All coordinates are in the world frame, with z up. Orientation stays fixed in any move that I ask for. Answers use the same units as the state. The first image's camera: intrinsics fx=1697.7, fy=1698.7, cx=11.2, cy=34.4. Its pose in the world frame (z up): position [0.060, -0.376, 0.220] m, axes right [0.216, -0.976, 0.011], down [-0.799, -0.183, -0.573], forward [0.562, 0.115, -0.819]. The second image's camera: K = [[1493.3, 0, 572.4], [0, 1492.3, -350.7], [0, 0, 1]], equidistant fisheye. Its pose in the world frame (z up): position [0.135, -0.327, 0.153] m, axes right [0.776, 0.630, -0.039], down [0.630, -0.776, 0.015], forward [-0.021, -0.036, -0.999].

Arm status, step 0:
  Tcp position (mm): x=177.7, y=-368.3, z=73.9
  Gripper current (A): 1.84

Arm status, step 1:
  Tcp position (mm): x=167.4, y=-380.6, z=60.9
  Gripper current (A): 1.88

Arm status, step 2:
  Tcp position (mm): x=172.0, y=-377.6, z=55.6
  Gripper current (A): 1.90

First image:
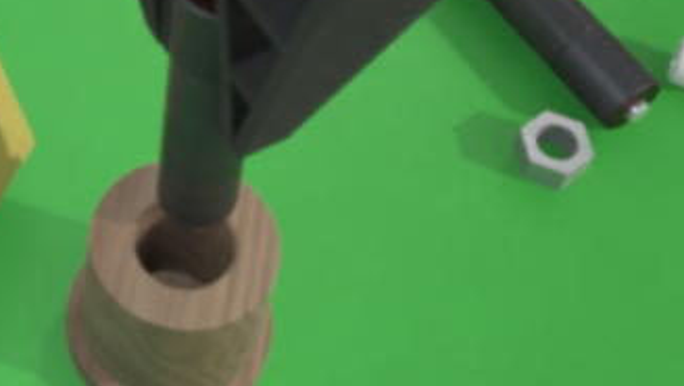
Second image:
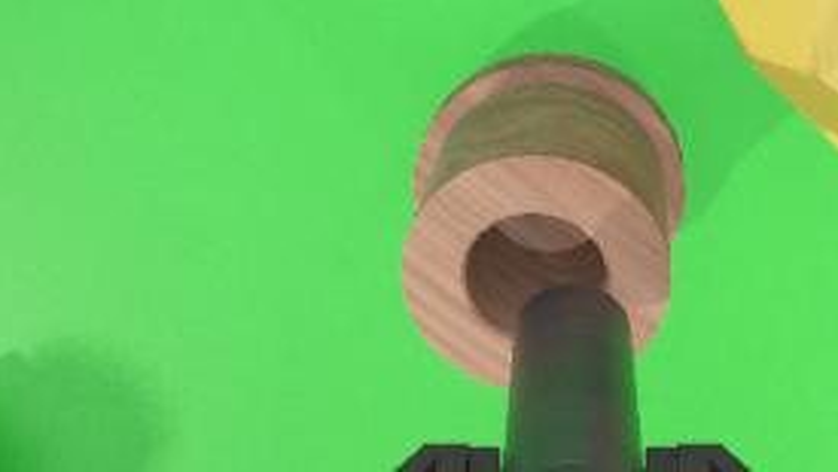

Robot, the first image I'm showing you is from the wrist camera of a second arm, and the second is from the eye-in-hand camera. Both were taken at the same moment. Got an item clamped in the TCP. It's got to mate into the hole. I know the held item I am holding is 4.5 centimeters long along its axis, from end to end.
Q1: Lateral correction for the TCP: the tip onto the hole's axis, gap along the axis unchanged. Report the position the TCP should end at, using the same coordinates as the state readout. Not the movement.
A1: x=167.1, y=-377.2, z=55.6

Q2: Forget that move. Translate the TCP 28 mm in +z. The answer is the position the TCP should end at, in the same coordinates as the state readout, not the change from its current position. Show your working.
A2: Now at x=172.0, y=-377.6, z=55.6
Move by x=0.0, y=0.0, z=28.0
x: 172.0 + 0.0 = 172.0
y: -377.6 + 0.0 = -377.6
z: 55.6 + 28.0 = 83.6
So: x=172.0, y=-377.6, z=83.6

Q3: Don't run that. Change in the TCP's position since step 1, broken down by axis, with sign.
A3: x=4.6, y=3.0, z=-5.3
